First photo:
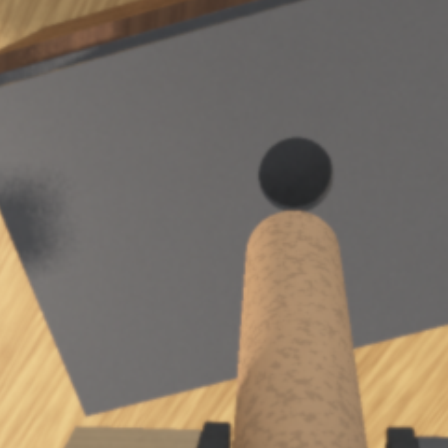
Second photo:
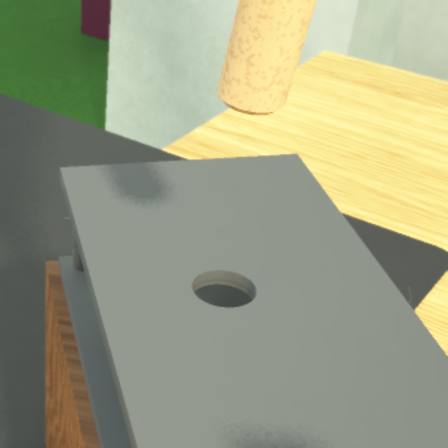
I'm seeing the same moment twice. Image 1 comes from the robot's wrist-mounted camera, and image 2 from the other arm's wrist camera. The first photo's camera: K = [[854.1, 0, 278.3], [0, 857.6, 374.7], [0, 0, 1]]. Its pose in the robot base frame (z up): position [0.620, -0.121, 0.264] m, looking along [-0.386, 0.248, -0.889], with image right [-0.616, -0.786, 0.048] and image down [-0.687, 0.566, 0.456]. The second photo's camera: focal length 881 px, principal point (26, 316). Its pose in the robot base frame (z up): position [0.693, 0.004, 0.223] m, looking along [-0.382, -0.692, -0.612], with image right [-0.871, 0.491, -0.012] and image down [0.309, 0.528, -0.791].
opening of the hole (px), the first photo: (296, 175)
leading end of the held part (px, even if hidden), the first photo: (292, 250)
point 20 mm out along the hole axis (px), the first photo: (304, 207)
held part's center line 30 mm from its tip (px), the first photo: (297, 375)
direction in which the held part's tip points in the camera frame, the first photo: [0.00, -0.54, 0.84]
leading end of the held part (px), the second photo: (249, 102)
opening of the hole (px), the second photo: (224, 288)
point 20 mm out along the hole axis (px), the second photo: (236, 205)
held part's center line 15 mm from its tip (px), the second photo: (271, 20)
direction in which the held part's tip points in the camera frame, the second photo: [-0.08, 0.75, 0.66]
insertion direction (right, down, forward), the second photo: [0.01, 0.79, 0.61]
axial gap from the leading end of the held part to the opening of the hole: 43 mm
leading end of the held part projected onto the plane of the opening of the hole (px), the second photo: (219, 297)
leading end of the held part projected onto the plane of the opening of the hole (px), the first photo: (277, 170)
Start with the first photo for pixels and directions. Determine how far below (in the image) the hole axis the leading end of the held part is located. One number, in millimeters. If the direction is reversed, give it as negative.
-1
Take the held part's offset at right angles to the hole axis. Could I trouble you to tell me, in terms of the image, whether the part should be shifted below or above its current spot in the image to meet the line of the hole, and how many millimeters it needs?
Below, 1 mm
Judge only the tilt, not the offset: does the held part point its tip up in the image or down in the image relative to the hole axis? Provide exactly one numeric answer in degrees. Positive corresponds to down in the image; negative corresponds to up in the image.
-6
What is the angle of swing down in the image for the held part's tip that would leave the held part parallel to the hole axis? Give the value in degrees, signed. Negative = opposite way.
6
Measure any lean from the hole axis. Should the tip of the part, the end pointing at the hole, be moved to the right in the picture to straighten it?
No
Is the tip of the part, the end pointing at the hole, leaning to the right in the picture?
Yes
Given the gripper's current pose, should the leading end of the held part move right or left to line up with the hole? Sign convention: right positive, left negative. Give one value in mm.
3
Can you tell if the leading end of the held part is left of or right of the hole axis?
left
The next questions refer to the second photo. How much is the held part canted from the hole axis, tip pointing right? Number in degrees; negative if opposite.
-6
